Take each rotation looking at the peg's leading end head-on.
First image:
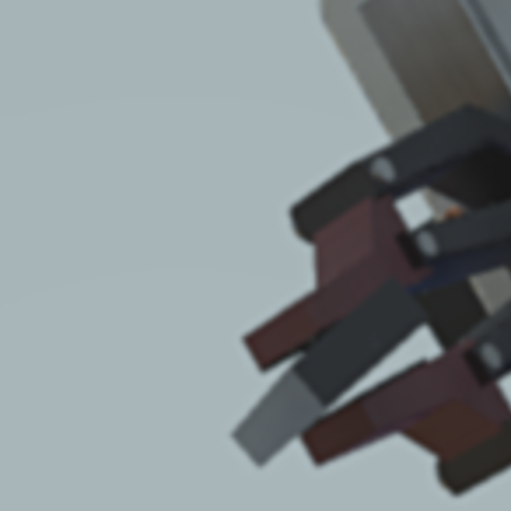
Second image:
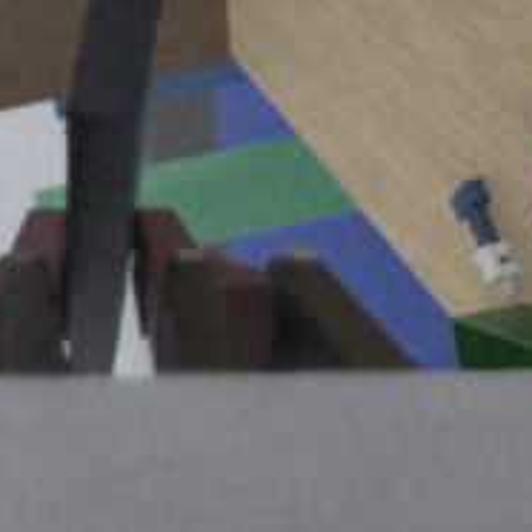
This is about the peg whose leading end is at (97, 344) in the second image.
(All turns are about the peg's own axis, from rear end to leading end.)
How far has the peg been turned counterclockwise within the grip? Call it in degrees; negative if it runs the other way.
+11
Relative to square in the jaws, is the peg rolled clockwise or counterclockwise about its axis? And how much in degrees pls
Counterclockwise, 11°
